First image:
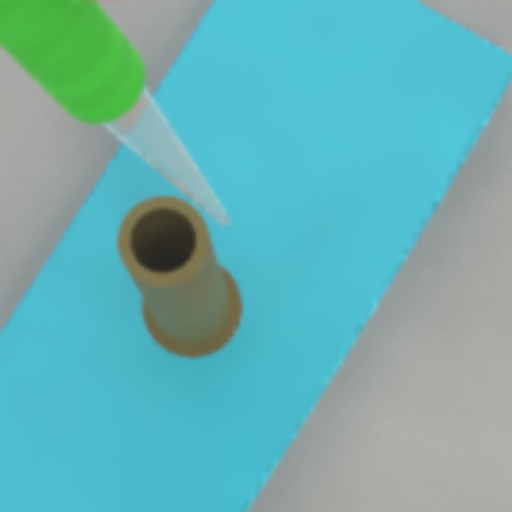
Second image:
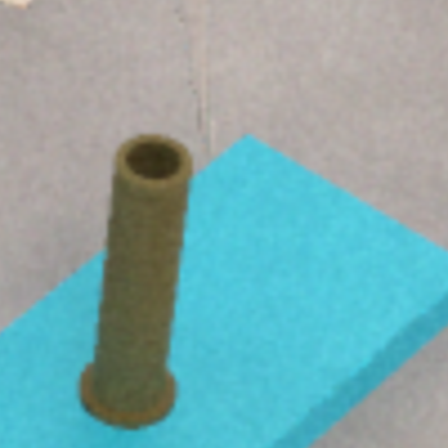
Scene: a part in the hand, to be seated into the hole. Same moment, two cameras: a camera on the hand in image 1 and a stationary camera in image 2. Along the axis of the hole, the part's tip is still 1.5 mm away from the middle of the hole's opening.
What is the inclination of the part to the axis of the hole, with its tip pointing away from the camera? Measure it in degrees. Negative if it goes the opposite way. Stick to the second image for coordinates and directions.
-5

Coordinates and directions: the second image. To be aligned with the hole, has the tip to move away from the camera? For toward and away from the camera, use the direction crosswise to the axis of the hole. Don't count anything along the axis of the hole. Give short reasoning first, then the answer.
The second image: tip at (208, 150), hole at (153, 160)
The first image: tip at (224, 220), hole at (163, 240)
Let g be the gap along the axis, d the offset away from the second image's camera, and s the offset to the right in the second image
s ≈ 8.3 mm
In the second image it looks 2.4 mm out along the axis: 0.74 g + 0.67 d - 0.01 s = 2.4
In the first image it looks -0.9 mm out along the axis: 0.23 g + 0.9 d - 0.36 s = -0.9
Solving: g = 1.6 mm, d = 1.9 mm
Answer: No

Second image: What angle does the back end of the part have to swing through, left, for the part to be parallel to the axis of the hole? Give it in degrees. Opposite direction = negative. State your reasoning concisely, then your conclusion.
Tip at (208, 150)
20 mm back along its center line: (195, 43)
If it were straight, that would be at (221, 51)
The difference has a component of 26.2 px left
At about 6.61 px/mm, that's 26.2 / 6.61 = 4.0 mm
Its back end leans asin(4.0 / 20) = 12° that way, so its tip points right
Answer: -12
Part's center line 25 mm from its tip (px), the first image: (169, 157)
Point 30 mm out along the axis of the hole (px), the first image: (138, 184)
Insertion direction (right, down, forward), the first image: [0.26, 0.14, 0.95]
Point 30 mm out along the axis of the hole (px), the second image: (171, 10)
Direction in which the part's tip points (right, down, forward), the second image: [0.15, 0.70, 0.70]
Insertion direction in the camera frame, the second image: [-0.03, 0.63, 0.78]
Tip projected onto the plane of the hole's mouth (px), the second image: (207, 158)
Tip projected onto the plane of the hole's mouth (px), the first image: (225, 223)

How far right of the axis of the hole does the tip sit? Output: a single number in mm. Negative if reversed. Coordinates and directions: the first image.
8.3

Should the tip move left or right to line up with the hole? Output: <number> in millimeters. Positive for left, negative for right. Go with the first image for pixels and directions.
8.3
